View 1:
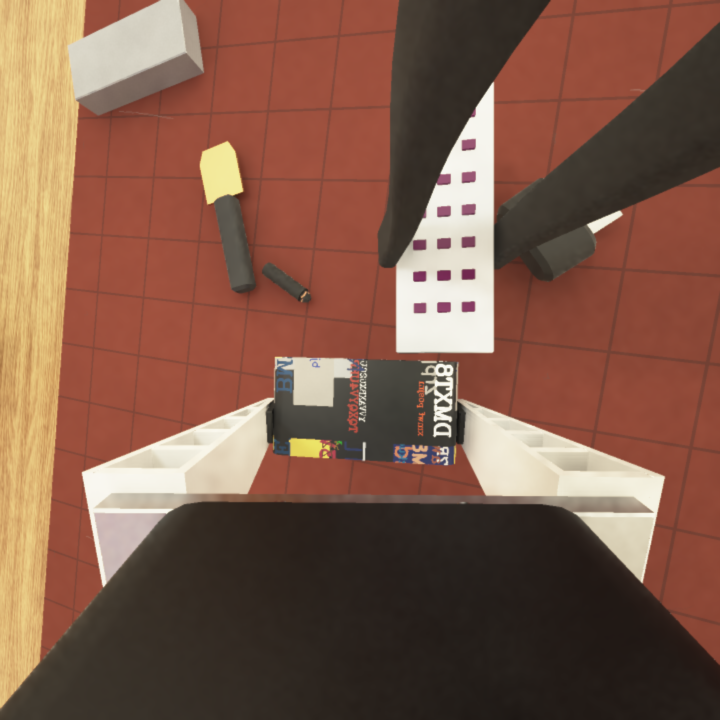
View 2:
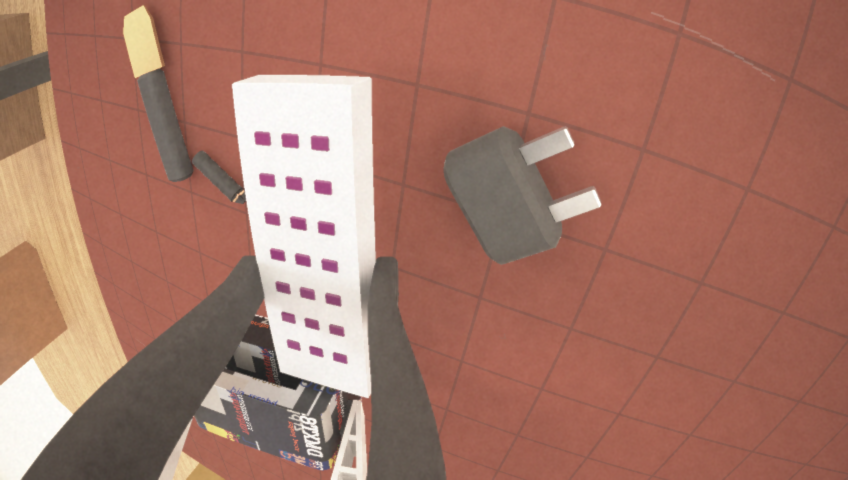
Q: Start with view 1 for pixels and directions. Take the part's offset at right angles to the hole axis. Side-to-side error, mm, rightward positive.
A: 30.0 mm
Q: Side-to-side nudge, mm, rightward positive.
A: -30.0 mm
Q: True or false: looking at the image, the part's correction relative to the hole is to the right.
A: False
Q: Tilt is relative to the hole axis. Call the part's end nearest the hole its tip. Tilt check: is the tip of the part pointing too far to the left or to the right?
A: right
